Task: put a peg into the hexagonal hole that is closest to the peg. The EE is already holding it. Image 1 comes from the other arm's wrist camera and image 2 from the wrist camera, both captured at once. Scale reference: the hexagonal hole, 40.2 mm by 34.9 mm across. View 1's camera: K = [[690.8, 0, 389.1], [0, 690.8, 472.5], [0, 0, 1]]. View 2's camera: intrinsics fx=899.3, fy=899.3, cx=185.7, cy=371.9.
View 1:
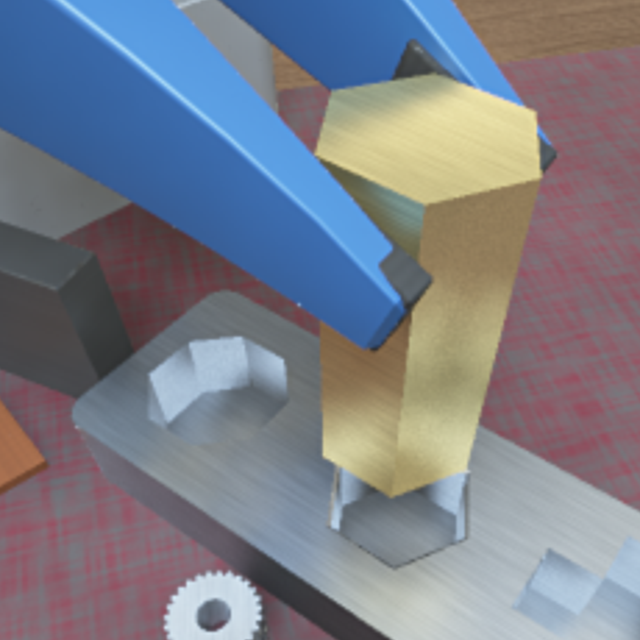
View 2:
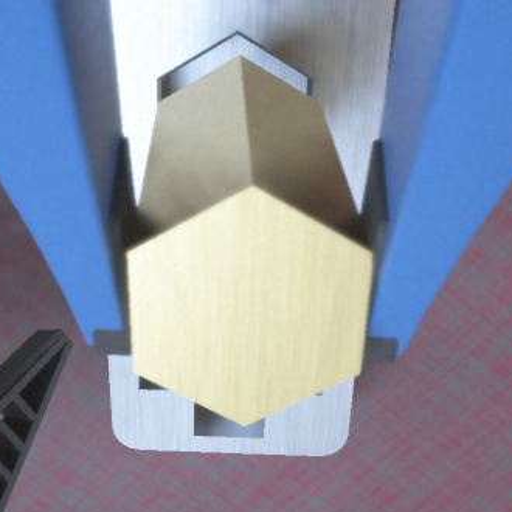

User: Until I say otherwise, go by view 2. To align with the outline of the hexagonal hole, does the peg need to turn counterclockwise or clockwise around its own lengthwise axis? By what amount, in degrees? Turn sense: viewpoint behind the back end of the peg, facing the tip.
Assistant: 0°
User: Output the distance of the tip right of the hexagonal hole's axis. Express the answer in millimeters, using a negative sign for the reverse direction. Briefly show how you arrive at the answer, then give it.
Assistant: Tip at (237, 148), hexagonal hole at (235, 125)
Gap along the axis ≈ 26.2 mm
Pushed straight in, it lands at (239, 112)
Its miss has a component of 3.4 px right
Scale that way ≈ 4.28 px/mm
Offset = 3.4 / 4.28 = 0.8 mm
Final answer: 0.8
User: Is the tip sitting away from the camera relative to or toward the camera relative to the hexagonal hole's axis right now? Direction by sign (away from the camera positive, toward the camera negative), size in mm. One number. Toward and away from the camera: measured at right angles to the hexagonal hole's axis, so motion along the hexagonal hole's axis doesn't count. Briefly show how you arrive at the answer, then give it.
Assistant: View 2: tip at (237, 148), hexagonal hole at (235, 125)
View 1: tip at (397, 431), hexagonal hole at (400, 497)
Let g be the gap along the axis, d the offset away from view 2's camera, and s the offset to the right in view 2
s ≈ 0.8 mm
In view 2 it looks 4.6 mm out along the axis: 0.29 g + 0.96 d - 0.01 s = 4.6
In view 1 it looks 15.7 mm out along the axis: 0.52 g - 0.46 d + 0.72 s = 15.7
Solving: g = 26.3 mm, d = -3.1 mm
Final answer: -3.1
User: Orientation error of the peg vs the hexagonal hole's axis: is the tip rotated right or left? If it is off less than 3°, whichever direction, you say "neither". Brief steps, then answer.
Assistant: Tip at (237, 148)
50 mm back along its center line: (244, 248)
If it were straight, that would be at (230, 247)
The difference has a component of 13.1 px right
At about 6.22 px/mm, that's 13.1 / 6.22 = 2.1 mm
Its back end leans asin(2.1 / 50) = 2° that way, so its tip points left
Final answer: neither
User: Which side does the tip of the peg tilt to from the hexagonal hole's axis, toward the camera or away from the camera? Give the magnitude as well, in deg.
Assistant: 0°
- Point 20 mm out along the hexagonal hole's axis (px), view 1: (404, 454)
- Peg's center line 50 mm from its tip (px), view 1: (417, 255)
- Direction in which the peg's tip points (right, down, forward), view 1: [-0.06, 0.58, 0.81]
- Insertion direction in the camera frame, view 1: [-0.03, 0.55, 0.83]
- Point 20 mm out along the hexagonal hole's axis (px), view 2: (233, 152)
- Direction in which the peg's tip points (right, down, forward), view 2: [0.03, -0.53, 0.85]
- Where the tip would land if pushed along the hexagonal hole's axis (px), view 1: (393, 490)
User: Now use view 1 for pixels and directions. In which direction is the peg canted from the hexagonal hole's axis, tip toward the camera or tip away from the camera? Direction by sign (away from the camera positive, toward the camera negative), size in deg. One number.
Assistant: -2
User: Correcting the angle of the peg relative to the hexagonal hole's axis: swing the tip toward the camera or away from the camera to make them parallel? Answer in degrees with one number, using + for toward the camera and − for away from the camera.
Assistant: -2
